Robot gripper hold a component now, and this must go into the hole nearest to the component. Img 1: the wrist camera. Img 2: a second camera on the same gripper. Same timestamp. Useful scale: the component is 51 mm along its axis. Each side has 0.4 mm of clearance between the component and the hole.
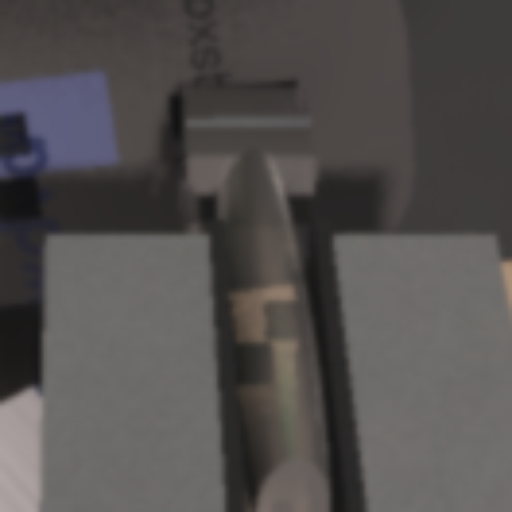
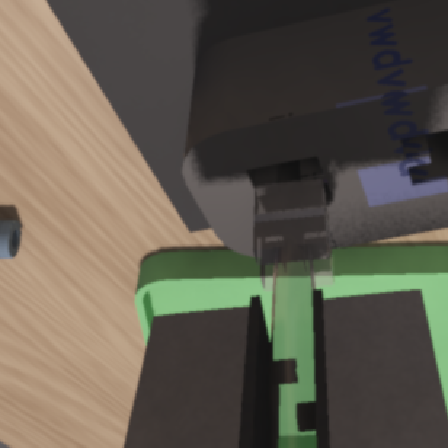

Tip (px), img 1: [239, 134]
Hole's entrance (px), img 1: [238, 142]
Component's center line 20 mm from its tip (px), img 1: [257, 259]
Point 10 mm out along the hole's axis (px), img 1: [246, 198]
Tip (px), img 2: [293, 202]
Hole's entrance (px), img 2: [290, 186]
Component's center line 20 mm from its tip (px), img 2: [295, 315]
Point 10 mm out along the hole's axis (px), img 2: [292, 238]
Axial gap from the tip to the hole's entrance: 2 mm
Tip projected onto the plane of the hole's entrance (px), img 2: [292, 193]
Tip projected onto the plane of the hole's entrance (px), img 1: [238, 124]
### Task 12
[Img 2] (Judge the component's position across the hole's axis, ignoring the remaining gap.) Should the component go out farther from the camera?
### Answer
No
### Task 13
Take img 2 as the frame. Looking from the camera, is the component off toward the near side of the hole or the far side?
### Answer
Far side
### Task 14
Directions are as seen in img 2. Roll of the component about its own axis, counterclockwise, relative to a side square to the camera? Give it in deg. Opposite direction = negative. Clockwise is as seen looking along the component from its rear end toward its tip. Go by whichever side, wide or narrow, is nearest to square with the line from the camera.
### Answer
+6.8
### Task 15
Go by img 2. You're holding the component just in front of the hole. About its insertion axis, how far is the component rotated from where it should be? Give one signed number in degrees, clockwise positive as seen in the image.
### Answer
+7.7°
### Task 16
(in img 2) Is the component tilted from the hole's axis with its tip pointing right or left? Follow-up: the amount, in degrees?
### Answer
0.5° right
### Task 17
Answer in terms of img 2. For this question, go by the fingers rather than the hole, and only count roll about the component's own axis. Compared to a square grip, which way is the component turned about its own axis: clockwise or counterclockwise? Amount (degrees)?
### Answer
0.0°
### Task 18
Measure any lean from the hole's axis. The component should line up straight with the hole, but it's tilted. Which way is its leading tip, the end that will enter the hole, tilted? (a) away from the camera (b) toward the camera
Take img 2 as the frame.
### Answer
a
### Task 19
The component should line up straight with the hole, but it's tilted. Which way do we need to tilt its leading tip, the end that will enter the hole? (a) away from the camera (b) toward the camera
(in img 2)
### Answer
b
